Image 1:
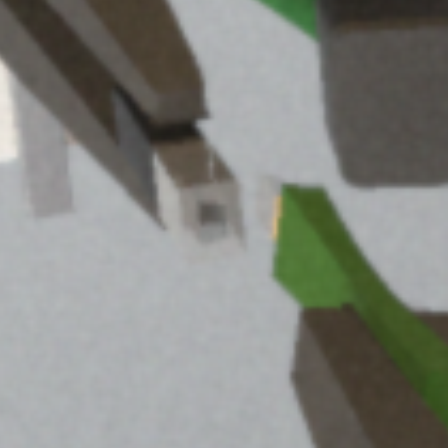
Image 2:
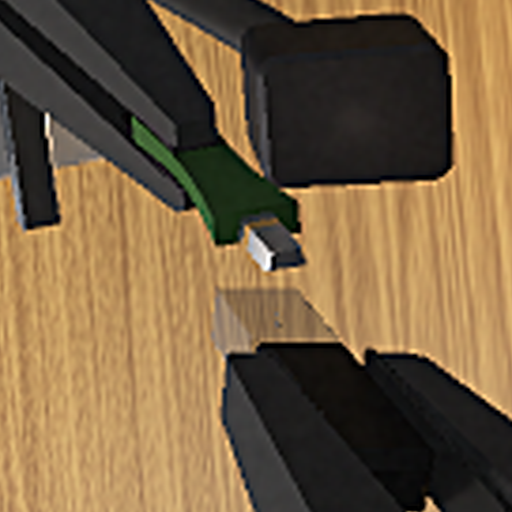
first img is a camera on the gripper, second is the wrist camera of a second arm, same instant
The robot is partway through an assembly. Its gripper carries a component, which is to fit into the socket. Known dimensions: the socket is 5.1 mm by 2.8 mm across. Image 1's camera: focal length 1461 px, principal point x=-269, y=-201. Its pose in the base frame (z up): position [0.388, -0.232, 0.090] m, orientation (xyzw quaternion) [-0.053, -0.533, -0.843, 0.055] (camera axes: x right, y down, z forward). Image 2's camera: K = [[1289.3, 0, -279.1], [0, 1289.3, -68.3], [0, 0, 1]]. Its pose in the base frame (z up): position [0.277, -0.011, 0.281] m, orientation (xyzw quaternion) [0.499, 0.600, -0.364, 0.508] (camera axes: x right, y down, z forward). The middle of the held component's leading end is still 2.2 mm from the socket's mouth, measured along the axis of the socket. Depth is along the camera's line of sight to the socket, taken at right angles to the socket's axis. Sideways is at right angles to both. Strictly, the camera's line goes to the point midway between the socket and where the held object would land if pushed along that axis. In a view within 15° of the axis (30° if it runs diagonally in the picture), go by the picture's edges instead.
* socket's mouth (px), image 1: x=213, y=222
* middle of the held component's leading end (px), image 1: x=267, y=191
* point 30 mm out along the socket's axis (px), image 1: x=330, y=402
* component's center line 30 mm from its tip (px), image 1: x=396, y=364
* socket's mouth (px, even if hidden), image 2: x=254, y=314
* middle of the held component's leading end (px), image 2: x=287, y=259
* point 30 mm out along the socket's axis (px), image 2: x=160, y=188
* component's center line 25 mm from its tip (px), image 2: x=203, y=163
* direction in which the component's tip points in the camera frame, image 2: [-0.01, 0.23, -0.97]
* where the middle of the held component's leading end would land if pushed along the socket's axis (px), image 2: x=296, y=269
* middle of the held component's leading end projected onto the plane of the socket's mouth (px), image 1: x=259, y=180
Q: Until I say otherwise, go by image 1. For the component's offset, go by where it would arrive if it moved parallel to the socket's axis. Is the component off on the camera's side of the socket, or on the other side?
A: the camera's side
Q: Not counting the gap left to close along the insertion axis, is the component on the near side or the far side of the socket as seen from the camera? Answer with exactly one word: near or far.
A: near
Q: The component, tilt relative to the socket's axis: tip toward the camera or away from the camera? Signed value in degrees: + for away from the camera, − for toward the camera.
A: 0.9
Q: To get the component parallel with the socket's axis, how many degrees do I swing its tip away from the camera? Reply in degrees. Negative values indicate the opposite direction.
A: -0.9
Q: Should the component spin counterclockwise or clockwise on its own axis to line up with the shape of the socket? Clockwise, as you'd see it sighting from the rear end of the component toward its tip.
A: counterclockwise
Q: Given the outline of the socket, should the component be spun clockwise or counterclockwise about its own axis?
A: counterclockwise
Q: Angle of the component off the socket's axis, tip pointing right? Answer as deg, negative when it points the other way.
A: 0.3
